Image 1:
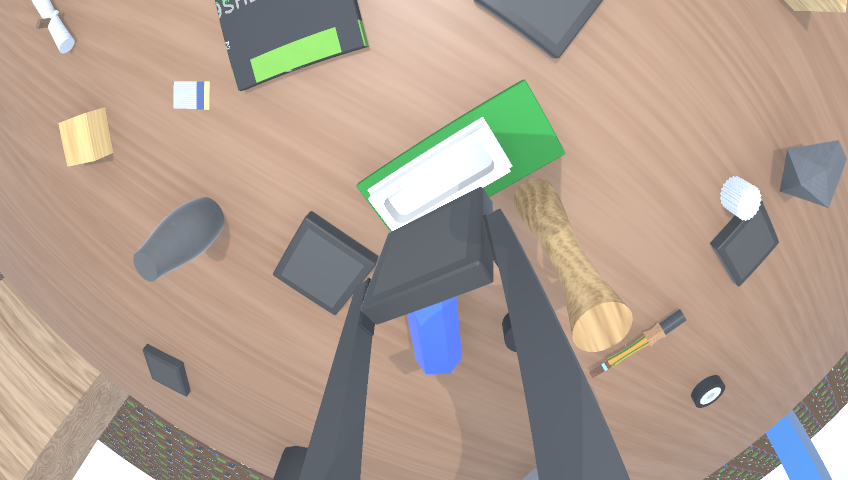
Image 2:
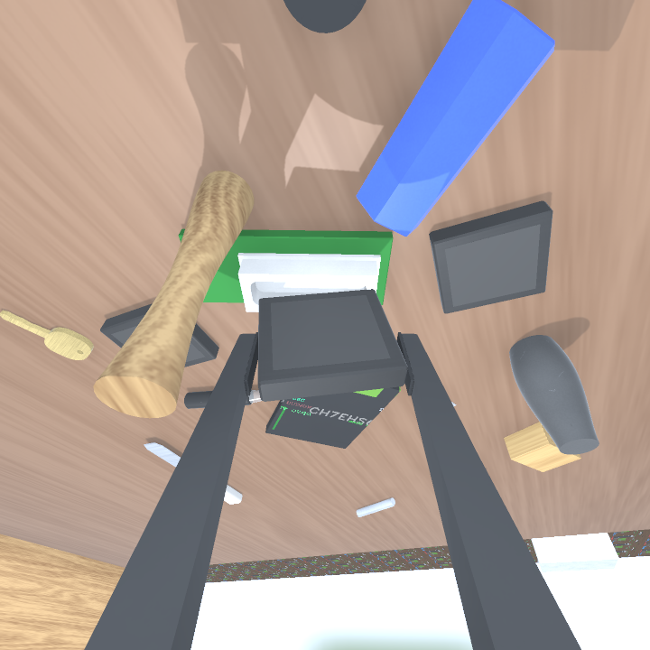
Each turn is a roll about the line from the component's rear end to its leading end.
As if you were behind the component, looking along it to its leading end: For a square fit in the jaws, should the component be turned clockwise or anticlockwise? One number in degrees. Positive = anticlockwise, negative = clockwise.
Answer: 0
